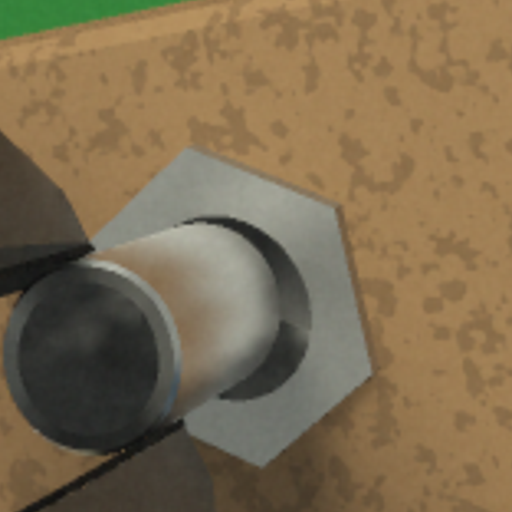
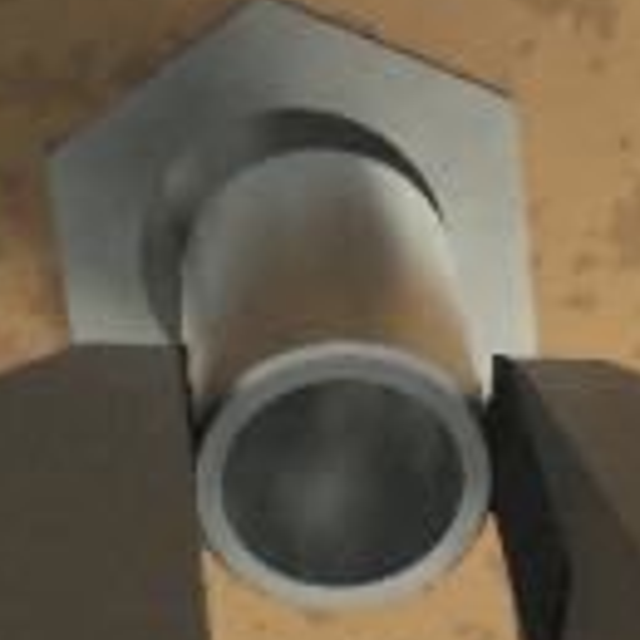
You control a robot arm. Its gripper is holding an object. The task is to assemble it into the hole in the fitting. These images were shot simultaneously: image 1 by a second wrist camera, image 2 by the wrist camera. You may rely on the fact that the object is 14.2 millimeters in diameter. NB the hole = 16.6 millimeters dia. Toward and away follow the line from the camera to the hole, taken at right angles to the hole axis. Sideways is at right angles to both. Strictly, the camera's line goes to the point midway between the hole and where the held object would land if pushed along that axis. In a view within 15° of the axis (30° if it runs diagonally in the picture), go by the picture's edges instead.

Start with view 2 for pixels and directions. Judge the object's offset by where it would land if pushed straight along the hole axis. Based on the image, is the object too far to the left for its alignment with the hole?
No
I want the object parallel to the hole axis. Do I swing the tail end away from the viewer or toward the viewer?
toward
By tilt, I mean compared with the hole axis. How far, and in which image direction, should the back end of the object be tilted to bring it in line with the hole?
4° to the left
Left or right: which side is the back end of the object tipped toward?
Right
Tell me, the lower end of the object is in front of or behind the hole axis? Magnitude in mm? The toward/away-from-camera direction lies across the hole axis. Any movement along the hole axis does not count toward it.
0.0 mm
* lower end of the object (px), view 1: [201, 306]
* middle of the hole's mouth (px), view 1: [224, 308]
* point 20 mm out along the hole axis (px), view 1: [100, 393]
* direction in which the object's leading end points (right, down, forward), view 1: [0.20, 0.00, 0.98]
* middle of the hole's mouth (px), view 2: [293, 259]
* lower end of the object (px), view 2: [316, 273]
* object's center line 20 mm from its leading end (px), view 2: [339, 466]
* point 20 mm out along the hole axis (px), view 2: [287, 375]
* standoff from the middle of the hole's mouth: 2.7 mm
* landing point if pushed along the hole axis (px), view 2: [316, 260]
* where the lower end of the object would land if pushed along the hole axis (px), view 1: [216, 296]
